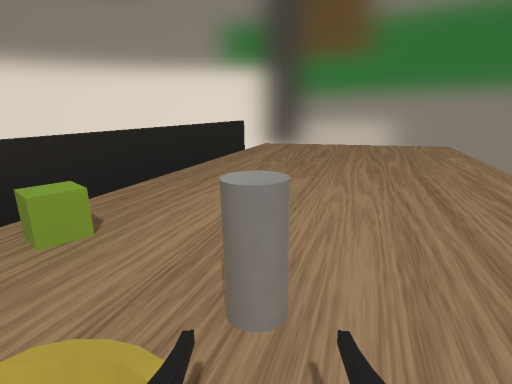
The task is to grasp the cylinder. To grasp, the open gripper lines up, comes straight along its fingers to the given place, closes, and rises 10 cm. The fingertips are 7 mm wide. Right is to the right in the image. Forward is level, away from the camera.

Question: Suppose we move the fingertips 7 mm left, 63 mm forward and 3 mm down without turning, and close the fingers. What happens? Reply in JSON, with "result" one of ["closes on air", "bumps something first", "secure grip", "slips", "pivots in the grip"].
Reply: {"result": "closes on air"}
